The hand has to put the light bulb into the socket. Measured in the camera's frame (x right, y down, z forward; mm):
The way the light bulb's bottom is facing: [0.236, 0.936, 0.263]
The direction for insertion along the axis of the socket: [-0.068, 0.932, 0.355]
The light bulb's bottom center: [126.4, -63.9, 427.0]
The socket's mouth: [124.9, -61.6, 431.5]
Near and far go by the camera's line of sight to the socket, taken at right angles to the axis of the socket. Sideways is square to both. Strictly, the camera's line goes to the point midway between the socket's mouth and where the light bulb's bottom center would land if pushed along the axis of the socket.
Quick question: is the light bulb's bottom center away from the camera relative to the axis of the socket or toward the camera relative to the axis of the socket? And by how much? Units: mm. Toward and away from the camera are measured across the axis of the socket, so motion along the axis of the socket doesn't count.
2.9 mm toward

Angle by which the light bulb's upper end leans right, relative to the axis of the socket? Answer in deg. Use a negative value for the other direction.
-18

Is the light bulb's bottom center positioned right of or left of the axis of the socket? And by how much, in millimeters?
2.3 mm right
